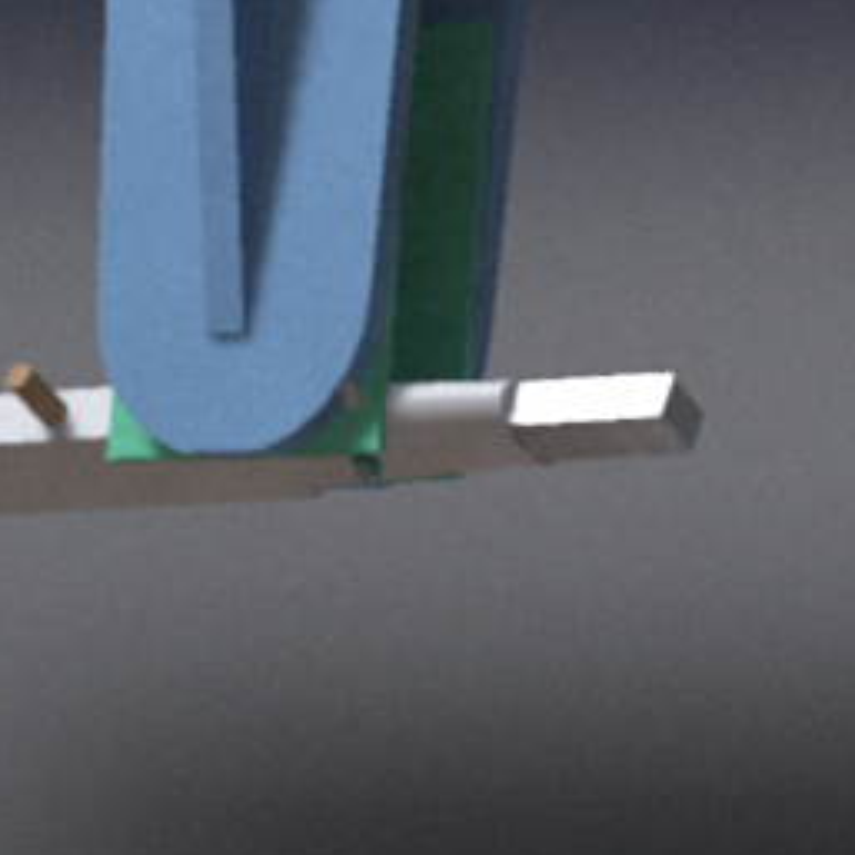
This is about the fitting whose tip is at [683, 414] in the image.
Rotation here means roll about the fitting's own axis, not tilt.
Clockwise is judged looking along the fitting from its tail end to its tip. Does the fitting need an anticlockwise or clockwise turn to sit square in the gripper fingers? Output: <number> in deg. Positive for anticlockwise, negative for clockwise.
-25

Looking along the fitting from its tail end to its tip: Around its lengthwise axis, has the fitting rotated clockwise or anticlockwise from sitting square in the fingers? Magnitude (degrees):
Anticlockwise, 25 degrees
